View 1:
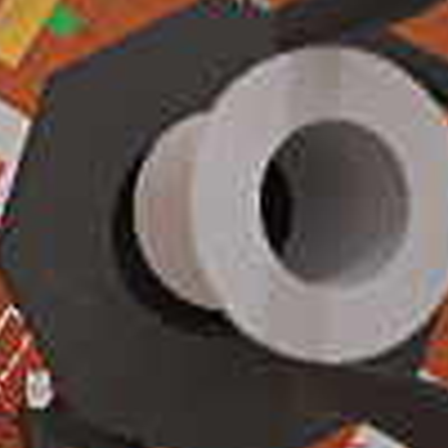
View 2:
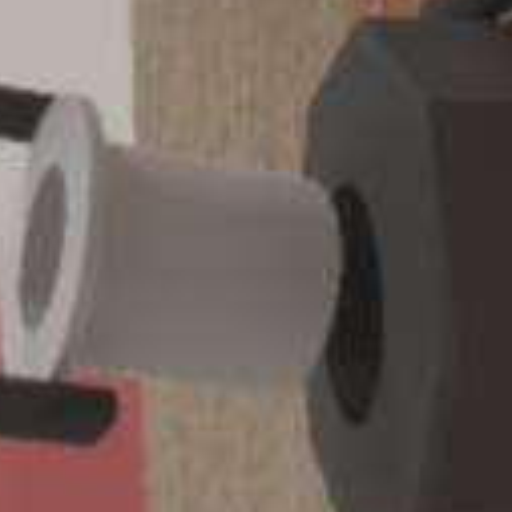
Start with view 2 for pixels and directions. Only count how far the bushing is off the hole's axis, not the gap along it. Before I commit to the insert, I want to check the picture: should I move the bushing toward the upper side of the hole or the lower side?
Move it toward the lower side in the picture.

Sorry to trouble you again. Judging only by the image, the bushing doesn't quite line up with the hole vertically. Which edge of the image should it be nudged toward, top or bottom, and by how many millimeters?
Bottom, 2.7 mm

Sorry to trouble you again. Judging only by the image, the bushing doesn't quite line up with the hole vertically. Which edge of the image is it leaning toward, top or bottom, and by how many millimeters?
Top, 2.7 mm

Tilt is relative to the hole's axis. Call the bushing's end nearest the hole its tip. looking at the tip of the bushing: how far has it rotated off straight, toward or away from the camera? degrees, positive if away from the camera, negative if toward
+13°

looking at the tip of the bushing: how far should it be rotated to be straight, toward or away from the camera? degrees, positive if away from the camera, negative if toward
-13°

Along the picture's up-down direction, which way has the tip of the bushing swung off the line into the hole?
Downward

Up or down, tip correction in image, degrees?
Up 10°

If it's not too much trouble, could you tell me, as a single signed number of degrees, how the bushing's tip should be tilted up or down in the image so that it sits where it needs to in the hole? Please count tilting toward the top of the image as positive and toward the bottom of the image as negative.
+10°

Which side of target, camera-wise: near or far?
Far.

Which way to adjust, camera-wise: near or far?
Near.

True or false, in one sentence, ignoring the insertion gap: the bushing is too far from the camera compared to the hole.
True, it is too far from the camera.
